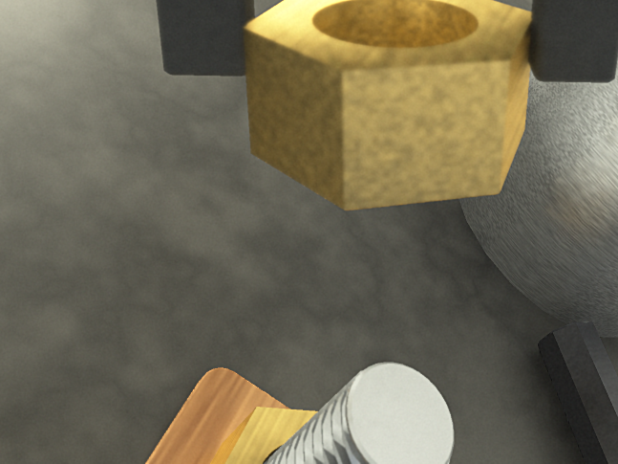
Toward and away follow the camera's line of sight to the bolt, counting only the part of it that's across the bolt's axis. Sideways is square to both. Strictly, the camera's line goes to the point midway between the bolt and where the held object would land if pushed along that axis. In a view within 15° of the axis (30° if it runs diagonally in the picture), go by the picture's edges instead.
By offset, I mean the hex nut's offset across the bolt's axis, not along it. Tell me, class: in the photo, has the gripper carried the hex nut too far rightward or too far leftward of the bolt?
It has carried it too far leftward.
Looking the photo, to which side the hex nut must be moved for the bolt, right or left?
Right
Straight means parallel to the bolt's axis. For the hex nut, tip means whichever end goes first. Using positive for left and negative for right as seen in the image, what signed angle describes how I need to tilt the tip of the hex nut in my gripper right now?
34.2°
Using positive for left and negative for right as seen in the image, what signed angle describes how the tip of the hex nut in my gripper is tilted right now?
-34.2°
